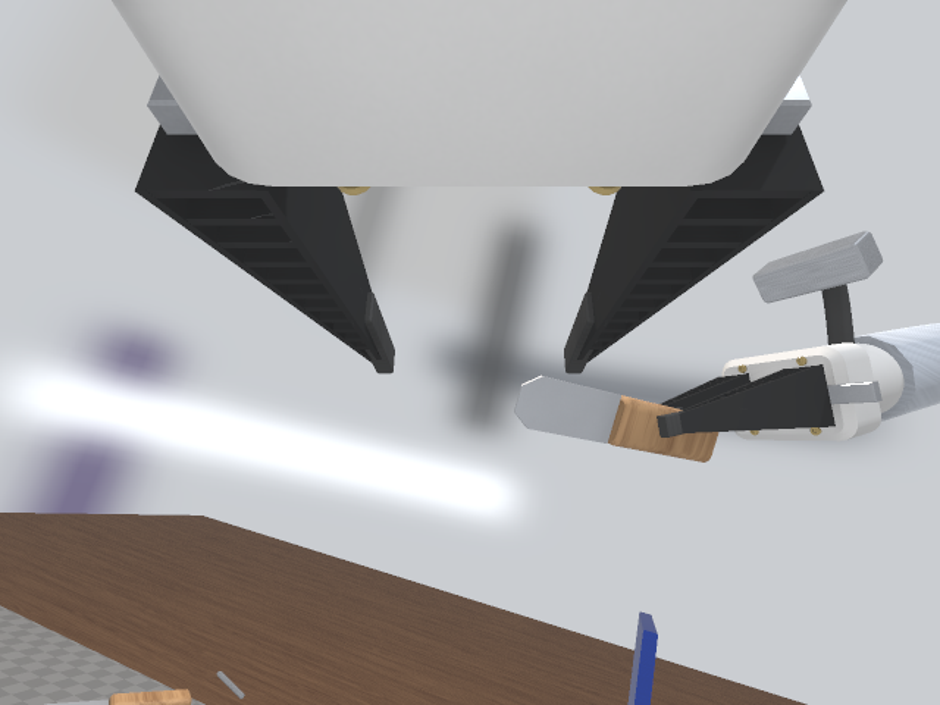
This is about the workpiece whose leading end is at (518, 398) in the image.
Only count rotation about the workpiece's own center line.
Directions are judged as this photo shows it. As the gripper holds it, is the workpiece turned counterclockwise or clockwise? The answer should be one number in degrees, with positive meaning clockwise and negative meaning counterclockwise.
18
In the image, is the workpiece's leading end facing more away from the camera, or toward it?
Toward
